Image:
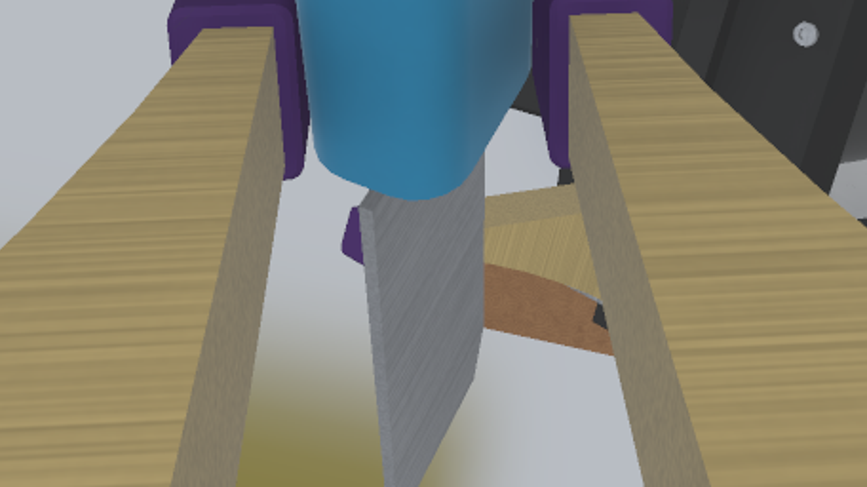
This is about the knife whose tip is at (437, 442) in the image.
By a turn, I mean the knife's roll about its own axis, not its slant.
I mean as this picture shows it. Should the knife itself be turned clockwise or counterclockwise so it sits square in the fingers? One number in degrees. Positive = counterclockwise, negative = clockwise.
28
